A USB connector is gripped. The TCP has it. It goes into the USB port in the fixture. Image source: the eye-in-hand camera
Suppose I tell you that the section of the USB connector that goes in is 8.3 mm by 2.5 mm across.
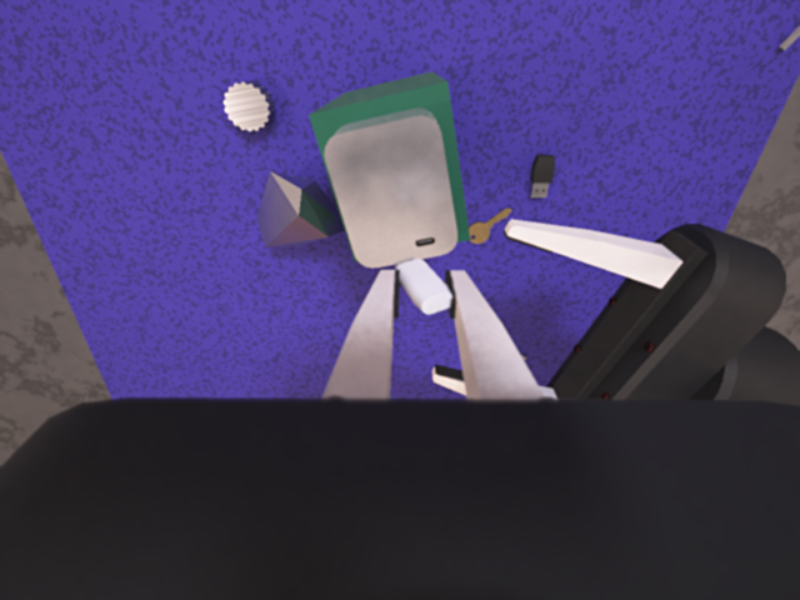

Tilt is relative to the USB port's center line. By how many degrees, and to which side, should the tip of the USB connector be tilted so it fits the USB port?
17° to the right
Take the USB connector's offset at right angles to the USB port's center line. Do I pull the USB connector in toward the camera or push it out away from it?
Push it out away from the camera, 5.3 mm.
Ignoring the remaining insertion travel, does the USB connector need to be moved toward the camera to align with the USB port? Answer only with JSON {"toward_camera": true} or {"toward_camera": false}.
{"toward_camera": false}
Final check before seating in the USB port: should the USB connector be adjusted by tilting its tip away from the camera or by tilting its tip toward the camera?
It should be adjusted by tilting its tip 3° toward the camera.
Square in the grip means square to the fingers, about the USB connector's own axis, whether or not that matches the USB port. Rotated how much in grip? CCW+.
+12°
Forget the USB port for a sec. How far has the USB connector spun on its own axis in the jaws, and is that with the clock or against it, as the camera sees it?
12 degrees against the clock
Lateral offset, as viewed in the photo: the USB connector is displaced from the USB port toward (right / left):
Left
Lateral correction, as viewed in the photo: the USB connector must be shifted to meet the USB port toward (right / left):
Right
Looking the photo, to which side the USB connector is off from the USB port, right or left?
Left
